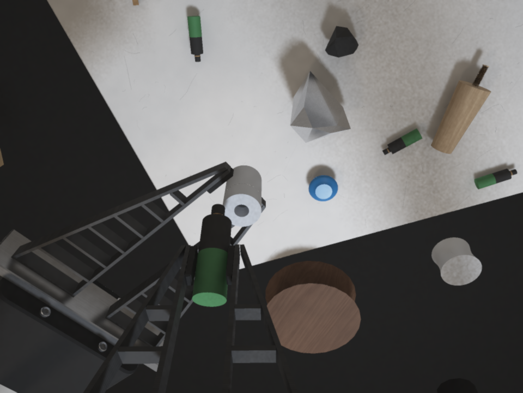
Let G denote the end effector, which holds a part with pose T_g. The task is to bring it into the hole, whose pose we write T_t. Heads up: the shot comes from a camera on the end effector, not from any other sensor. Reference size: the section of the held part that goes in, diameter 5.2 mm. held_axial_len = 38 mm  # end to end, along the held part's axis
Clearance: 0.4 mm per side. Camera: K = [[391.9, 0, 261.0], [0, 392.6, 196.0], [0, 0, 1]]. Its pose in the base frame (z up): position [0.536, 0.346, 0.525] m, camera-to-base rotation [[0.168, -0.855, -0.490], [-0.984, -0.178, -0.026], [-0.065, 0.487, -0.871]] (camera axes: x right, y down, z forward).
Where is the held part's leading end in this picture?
(218, 207)
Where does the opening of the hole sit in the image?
(241, 210)
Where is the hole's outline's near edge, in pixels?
(242, 204)
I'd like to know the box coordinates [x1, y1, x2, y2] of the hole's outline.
[234, 204, 249, 216]
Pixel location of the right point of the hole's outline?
(249, 211)
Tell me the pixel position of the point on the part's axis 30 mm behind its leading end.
(211, 278)
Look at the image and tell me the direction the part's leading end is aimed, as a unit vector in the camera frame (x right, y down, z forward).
[0.01, -0.78, 0.62]
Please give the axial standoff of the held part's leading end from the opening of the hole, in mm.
1.8 mm
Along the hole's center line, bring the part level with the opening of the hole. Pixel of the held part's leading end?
(218, 205)
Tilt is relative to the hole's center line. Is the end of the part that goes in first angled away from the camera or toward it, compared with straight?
toward
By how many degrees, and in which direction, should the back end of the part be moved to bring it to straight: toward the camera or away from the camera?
19.5°, toward the camera
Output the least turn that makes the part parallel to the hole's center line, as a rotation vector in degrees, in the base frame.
[-3, 19, 1]
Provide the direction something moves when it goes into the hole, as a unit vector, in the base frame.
[0.04, 0.07, -1.00]
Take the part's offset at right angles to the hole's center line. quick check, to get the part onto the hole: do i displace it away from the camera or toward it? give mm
away from the camera, 1.2 mm
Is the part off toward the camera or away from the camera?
toward the camera
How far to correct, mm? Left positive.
-9.1 mm
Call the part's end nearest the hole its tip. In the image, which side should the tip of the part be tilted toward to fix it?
Right
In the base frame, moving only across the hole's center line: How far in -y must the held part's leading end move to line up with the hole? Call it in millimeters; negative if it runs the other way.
9.1
